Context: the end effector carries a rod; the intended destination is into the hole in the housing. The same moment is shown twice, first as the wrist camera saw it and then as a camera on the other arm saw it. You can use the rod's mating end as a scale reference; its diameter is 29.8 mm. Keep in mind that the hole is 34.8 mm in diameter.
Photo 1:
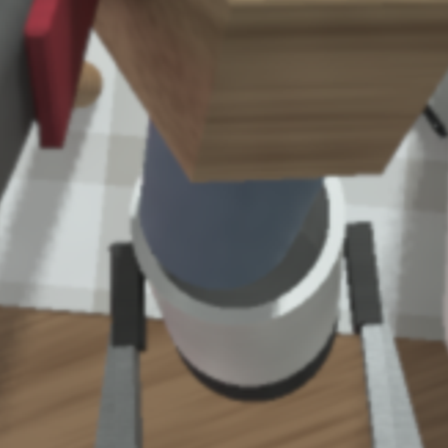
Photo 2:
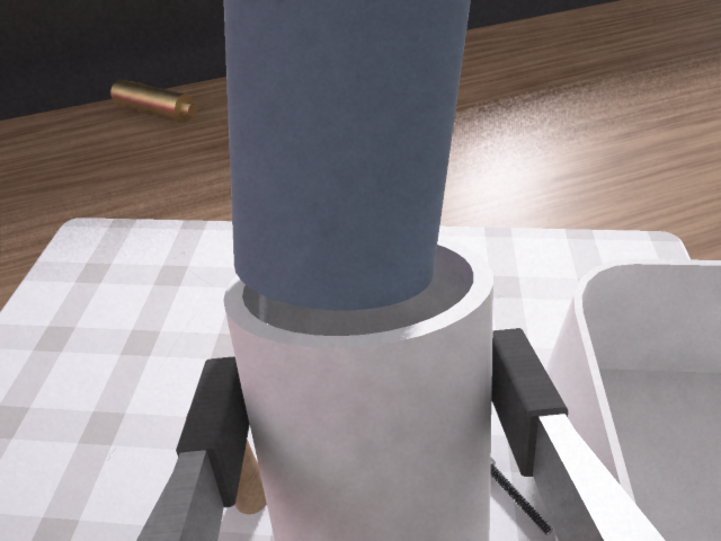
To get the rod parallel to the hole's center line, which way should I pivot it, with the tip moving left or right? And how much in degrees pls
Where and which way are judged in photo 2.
8.6° right

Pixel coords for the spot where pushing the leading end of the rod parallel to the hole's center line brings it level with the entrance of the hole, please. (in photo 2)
(336, 276)

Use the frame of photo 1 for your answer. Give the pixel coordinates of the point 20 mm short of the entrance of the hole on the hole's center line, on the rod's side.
(231, 178)

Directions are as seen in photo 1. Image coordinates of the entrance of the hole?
(237, 213)

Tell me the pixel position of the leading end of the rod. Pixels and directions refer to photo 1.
(219, 206)

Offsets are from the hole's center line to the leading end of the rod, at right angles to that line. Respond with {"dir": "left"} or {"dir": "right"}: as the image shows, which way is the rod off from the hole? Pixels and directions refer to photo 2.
{"dir": "left"}

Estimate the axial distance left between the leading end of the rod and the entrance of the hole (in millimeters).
2.4

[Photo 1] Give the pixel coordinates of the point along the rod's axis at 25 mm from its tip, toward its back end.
(232, 163)

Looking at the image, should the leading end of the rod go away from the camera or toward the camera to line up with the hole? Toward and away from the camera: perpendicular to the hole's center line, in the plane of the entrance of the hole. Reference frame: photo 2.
toward

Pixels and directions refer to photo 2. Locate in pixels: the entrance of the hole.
(357, 276)

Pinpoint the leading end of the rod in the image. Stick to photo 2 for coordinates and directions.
(335, 262)

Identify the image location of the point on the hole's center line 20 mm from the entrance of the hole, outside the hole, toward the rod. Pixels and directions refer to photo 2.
(344, 144)

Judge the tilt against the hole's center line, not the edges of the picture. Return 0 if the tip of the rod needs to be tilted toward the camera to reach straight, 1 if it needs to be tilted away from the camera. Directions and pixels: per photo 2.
0

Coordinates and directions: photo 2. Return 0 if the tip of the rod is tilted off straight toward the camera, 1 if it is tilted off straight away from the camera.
1

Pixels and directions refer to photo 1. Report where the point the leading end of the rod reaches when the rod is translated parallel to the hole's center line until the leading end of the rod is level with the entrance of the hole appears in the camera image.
(220, 210)

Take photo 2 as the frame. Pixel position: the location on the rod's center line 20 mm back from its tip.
(341, 127)

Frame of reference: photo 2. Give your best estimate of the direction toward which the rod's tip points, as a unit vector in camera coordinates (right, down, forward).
[-0.06, 0.91, 0.42]

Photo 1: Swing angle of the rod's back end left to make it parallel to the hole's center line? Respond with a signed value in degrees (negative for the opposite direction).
8.4

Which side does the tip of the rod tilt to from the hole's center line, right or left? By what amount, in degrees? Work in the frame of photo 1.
8.4° left
